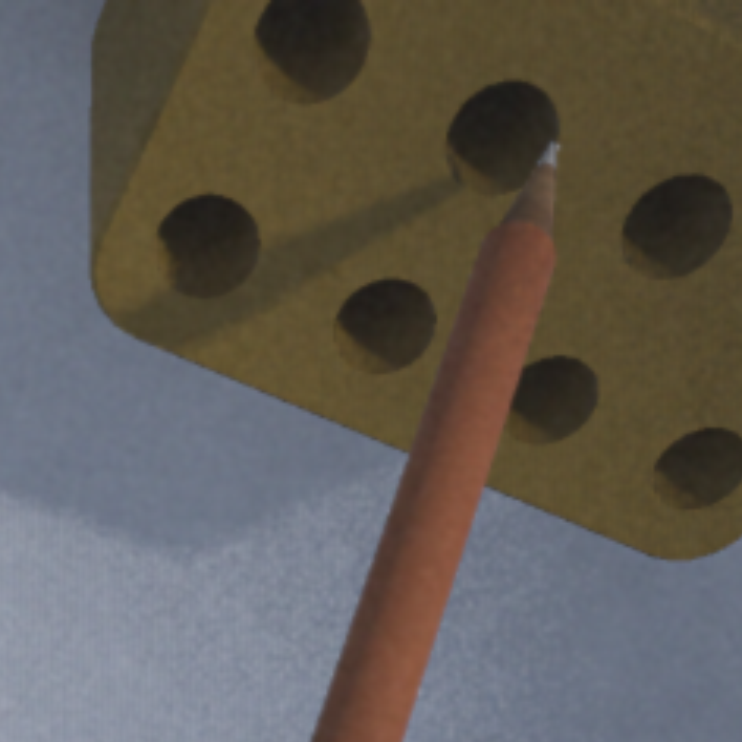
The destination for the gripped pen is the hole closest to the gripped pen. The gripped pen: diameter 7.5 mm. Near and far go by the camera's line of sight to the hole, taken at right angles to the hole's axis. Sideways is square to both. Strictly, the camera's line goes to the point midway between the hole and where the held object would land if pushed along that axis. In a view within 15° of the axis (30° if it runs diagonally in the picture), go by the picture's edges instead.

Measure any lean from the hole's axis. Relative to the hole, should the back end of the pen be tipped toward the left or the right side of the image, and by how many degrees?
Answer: Toward the right side, 21 degrees

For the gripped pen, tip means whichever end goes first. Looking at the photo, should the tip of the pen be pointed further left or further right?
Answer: It should be pointed further left.

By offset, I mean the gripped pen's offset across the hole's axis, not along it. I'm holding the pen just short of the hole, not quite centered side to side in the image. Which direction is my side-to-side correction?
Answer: Leftward.

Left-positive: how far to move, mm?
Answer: 4.6 mm

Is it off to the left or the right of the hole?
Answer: right
